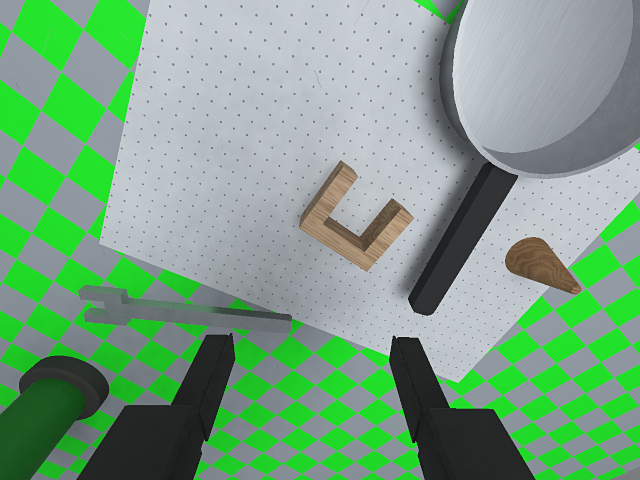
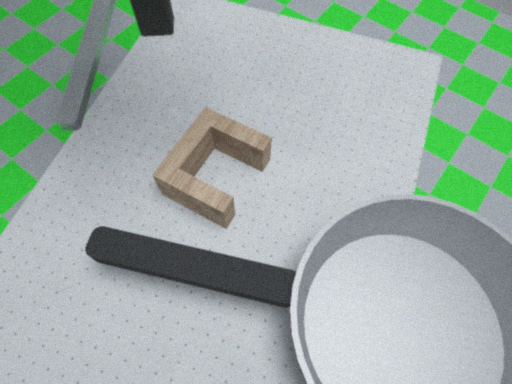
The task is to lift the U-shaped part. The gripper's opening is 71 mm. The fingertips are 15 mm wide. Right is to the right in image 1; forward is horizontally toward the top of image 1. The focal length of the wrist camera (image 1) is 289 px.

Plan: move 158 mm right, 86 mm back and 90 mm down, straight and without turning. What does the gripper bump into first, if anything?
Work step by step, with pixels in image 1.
Path of the gripper's tip: (312, 347) to (498, 345)
Height above the table: 160 mm to 70 mm
Nothing is in the way.
Answer: Nothing

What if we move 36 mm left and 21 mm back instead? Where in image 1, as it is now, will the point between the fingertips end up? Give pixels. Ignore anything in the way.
(238, 381)

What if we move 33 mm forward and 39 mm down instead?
(313, 244)

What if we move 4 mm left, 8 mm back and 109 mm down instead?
(310, 255)

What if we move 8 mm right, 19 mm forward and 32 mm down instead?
(328, 275)

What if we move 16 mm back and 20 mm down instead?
(313, 341)

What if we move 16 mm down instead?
(313, 324)

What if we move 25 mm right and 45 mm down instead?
(356, 291)

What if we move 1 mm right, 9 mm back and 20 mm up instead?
(314, 400)
